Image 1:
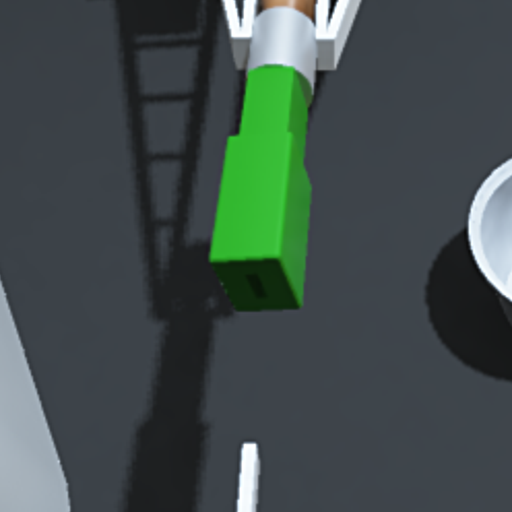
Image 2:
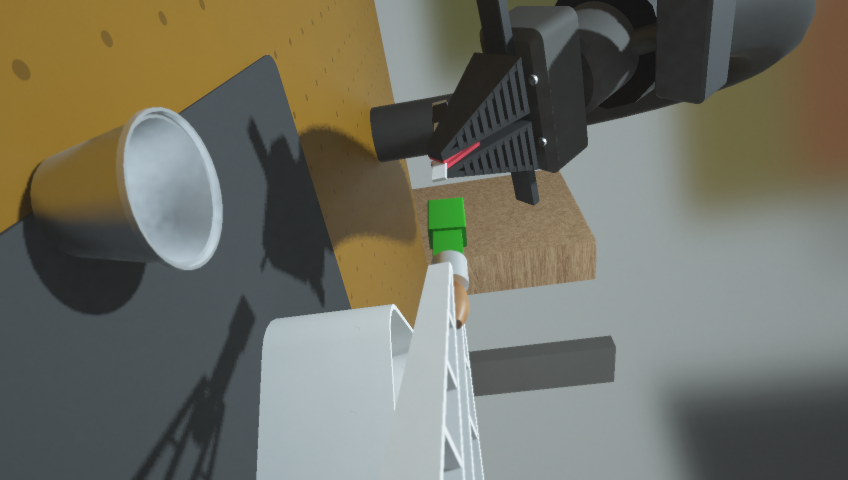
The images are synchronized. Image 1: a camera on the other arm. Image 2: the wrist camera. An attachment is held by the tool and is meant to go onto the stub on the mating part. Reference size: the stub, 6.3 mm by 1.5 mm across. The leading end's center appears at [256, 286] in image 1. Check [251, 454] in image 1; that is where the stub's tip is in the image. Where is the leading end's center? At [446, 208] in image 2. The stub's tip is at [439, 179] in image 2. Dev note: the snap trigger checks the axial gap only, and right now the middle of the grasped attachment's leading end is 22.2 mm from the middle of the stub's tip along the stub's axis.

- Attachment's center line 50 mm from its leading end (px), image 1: [286, 25]
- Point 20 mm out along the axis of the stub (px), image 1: [262, 311]
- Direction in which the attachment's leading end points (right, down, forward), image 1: [-0.03, 0.78, -0.63]
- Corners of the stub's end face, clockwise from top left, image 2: [432, 179], [445, 176], [446, 179], [432, 182]
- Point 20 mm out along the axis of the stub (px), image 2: [438, 205]
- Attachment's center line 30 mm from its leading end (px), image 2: [448, 253]
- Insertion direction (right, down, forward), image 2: [0.03, -0.63, 0.77]
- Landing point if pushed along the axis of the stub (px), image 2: [445, 179]
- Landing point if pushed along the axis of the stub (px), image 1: [243, 444]

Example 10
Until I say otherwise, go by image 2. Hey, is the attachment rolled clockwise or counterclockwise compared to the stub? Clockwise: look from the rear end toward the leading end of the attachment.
Clockwise

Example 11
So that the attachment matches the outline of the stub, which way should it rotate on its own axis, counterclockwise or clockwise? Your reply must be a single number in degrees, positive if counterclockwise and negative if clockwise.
10

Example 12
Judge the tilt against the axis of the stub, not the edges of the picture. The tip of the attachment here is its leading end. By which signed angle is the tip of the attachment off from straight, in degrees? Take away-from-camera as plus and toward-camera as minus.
+2°

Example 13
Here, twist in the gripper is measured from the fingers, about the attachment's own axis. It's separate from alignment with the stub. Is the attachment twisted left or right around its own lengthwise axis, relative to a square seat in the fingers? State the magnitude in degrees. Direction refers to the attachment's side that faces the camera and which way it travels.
Right, 10 deg

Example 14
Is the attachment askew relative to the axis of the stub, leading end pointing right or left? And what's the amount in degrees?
Left, 1 deg
